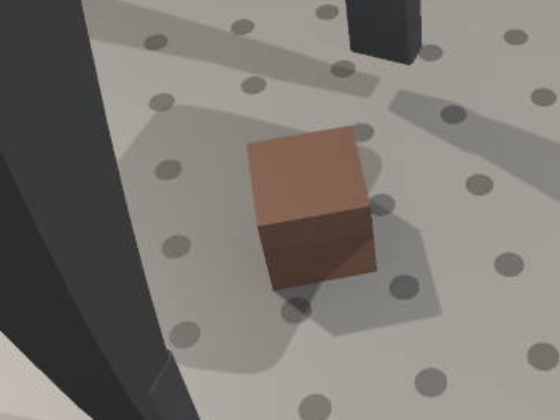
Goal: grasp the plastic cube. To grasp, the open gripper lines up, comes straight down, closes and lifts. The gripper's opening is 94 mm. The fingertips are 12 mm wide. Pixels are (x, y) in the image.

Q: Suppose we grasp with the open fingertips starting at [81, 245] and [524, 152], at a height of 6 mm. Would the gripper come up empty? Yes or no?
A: No
